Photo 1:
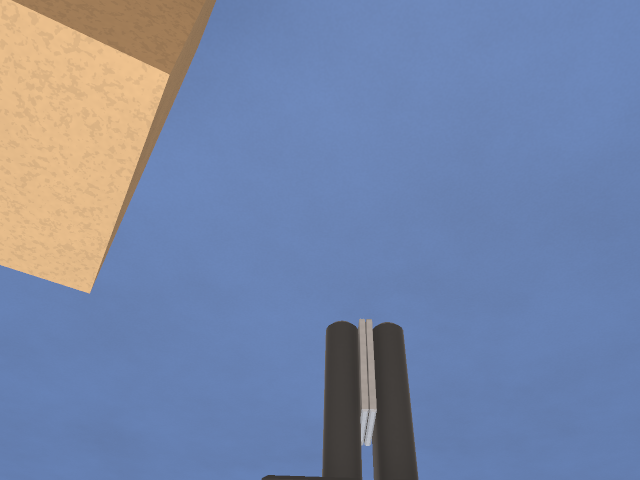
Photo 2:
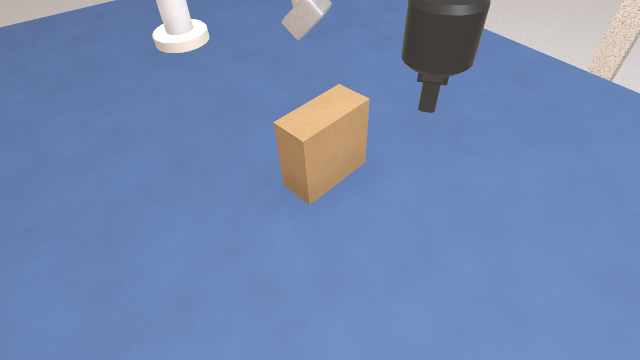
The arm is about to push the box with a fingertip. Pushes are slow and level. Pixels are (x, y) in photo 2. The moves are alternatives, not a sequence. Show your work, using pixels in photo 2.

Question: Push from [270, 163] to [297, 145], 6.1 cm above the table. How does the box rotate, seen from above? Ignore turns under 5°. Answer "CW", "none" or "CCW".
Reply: Center of mass: [324, 144]
Looking along the push, its line passes 0.1 cm right of the center of mass.
That leaves almost no lever to turn it.
Answer: none

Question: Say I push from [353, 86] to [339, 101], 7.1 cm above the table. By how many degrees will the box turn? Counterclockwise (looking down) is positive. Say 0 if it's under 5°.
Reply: Center of mass: [324, 144]
Looking along the push, its line passes 0.1 cm right of the center of mass.
That leaves almost no lever to turn it.
Answer: 0
